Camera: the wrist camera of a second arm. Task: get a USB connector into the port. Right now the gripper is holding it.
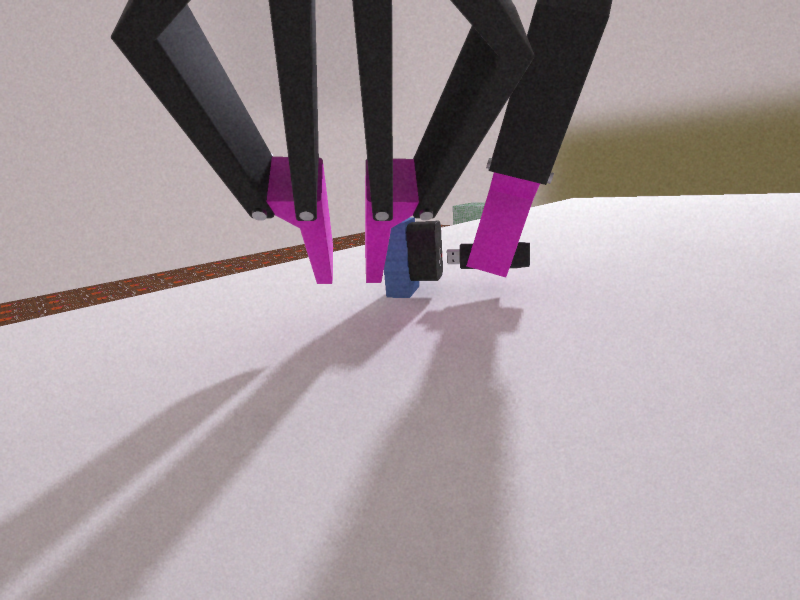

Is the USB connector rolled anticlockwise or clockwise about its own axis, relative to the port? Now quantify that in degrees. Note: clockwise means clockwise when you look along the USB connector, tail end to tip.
Unclear from this view: somewhere between 11° clockwise and 19° anticlockwise. A closer look or another angle would help.
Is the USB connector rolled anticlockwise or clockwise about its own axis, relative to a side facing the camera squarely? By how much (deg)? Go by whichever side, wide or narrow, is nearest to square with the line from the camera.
Hard to tell from this view: probably between 6° anticlockwise and 37° anticlockwise. A closer look or another angle would help.
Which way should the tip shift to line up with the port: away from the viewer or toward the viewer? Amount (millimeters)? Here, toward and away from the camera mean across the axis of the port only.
Can't tell exactly from this view: somewhere between 8.0 mm toward and 5.0 mm away. I'd look again from closer, or from another side.
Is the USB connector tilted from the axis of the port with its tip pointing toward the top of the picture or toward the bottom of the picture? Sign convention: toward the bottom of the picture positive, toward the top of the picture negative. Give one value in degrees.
0
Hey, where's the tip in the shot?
[447, 256]
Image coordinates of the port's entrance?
[440, 256]
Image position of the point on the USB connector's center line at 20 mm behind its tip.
[485, 255]
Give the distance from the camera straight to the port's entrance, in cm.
21.3 cm
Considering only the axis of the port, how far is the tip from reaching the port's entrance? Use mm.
3.9 mm
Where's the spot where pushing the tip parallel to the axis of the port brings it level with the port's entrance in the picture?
[440, 257]
